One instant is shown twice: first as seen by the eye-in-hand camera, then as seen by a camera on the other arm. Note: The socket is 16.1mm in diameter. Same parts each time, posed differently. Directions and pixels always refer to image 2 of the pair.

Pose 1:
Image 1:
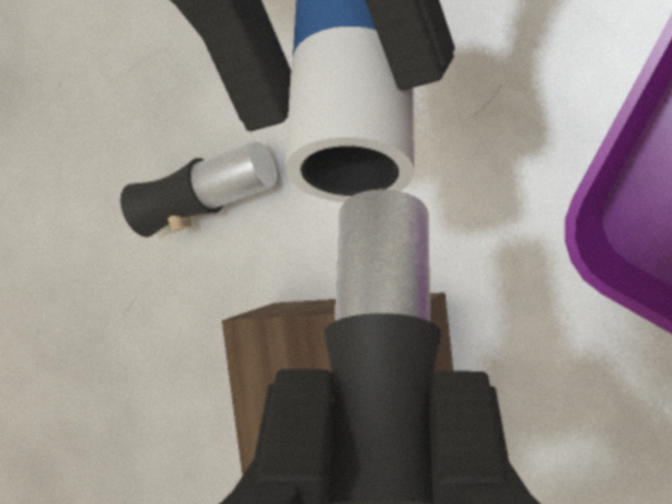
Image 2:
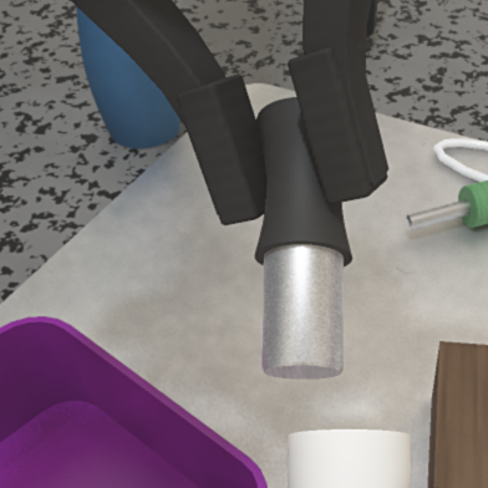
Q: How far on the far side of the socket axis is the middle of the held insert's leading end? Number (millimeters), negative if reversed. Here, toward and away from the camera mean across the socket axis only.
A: -3
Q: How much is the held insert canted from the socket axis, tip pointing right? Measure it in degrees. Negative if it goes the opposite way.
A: 0
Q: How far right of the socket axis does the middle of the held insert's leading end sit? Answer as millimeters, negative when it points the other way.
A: -8

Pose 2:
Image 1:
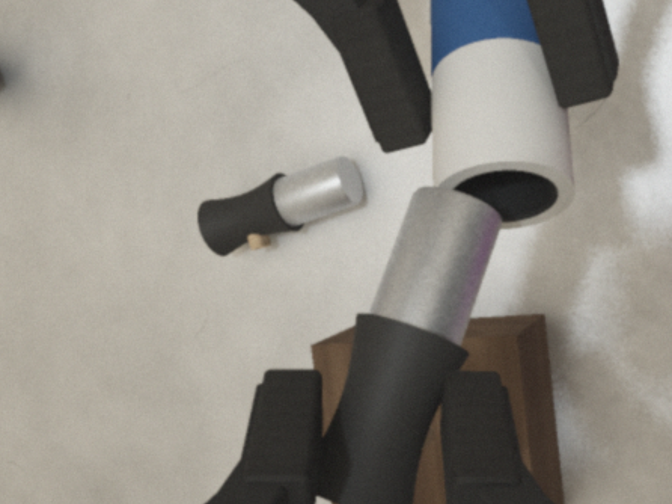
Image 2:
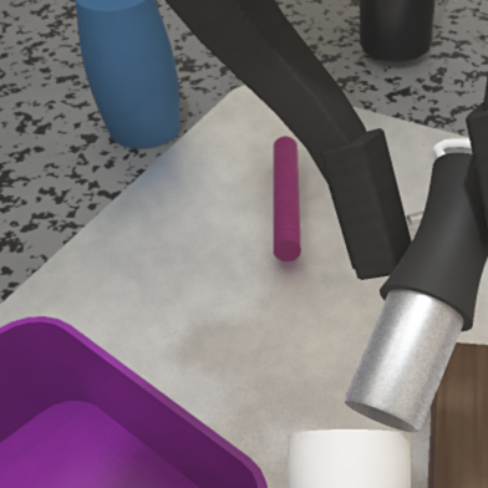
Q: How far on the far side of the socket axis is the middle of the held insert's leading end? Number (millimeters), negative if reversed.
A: -5
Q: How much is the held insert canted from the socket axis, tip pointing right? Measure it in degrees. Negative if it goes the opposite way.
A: -23
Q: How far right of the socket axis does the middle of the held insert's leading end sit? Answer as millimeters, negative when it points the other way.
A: 6

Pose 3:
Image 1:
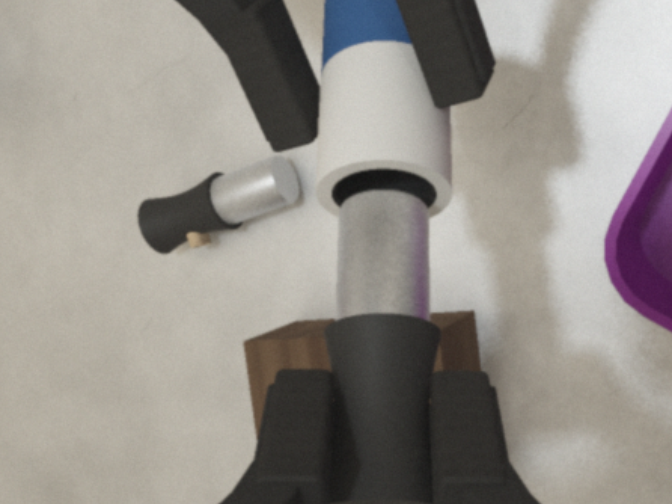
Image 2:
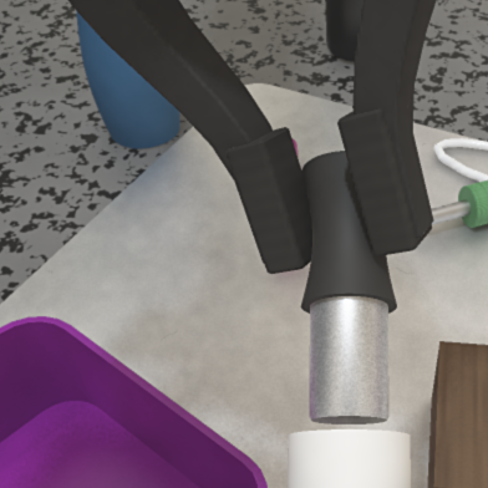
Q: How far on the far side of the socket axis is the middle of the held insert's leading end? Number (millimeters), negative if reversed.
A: 0
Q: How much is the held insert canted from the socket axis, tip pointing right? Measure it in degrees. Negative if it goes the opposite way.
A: 0
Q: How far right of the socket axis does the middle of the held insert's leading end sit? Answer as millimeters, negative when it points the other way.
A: 0

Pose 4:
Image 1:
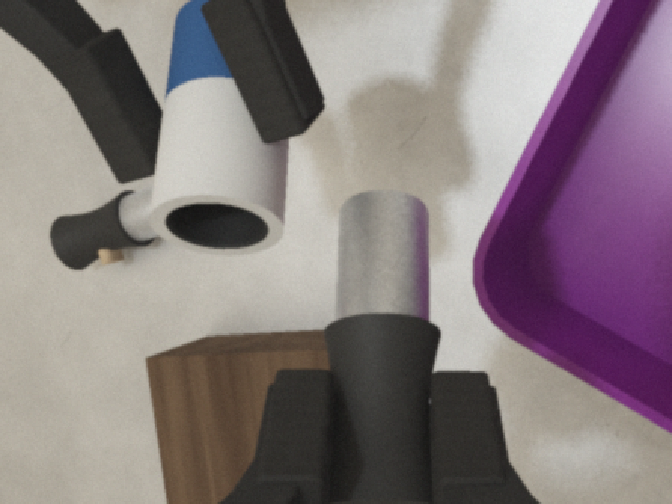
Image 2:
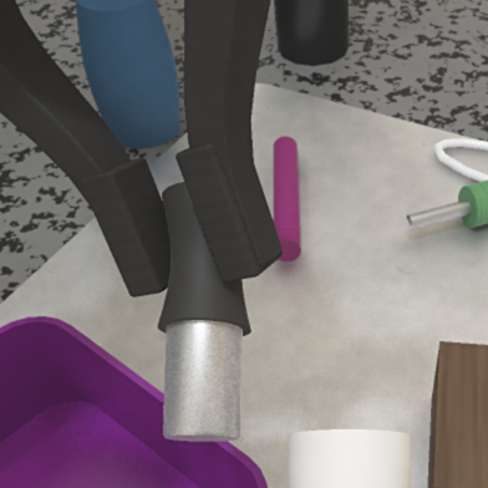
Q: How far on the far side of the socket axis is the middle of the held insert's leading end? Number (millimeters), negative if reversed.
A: 9
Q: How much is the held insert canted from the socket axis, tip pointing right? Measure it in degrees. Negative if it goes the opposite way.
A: 0
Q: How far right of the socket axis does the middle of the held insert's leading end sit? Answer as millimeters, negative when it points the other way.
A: -27

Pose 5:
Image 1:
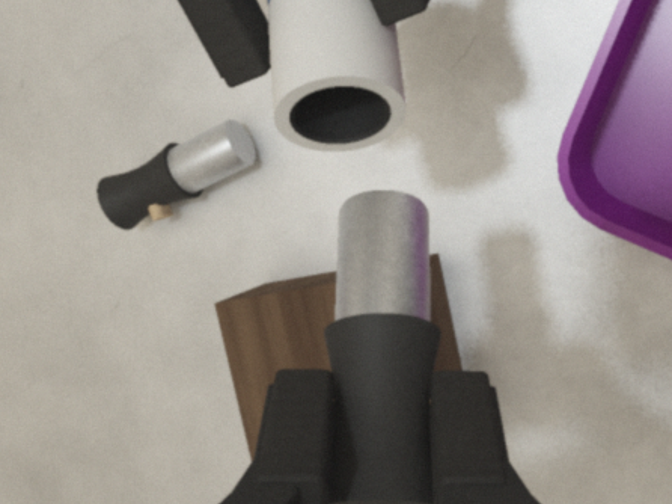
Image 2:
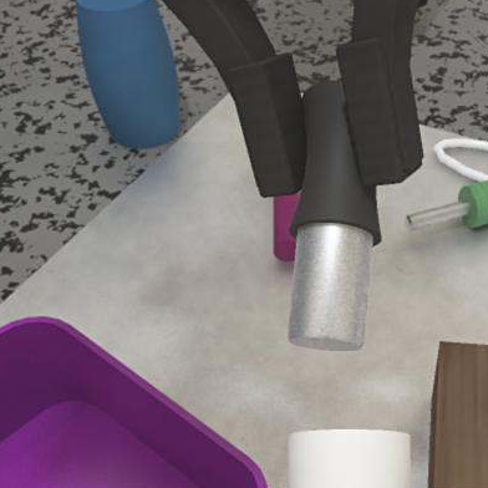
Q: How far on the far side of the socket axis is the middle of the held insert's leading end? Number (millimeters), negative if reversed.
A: 4
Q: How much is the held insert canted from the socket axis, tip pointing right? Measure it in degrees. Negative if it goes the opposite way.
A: -5
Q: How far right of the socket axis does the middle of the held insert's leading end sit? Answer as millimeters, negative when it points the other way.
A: -5
